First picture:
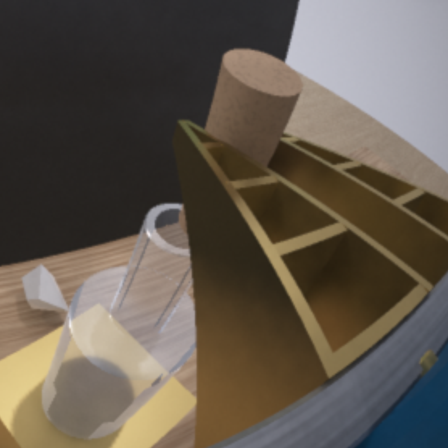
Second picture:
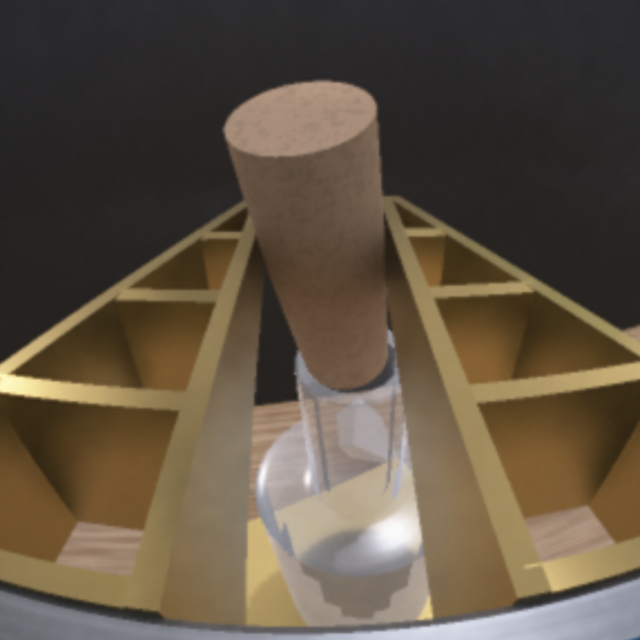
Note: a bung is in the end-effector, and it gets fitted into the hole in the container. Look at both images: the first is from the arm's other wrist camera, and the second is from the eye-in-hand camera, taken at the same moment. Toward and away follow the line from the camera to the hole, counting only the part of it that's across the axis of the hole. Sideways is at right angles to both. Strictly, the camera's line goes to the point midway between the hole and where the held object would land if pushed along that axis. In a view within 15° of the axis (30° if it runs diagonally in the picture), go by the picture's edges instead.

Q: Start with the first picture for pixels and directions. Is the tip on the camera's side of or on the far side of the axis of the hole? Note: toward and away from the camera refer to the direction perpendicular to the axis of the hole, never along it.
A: Camera's side
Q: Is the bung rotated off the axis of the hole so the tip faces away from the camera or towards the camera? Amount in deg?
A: Away, 10°
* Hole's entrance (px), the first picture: (181, 227)
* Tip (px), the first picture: (203, 221)
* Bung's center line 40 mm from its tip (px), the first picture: (262, 75)
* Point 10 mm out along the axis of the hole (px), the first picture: (192, 199)
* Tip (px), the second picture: (346, 354)
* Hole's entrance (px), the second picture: (353, 360)
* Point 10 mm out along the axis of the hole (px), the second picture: (352, 319)
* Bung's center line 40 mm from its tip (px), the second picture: (300, 122)
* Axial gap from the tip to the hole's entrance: 1.0 cm
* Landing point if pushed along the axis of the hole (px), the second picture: (347, 395)
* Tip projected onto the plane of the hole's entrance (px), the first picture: (189, 250)
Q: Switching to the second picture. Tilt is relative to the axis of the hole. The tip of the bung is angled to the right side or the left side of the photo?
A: It is angled to the right side.
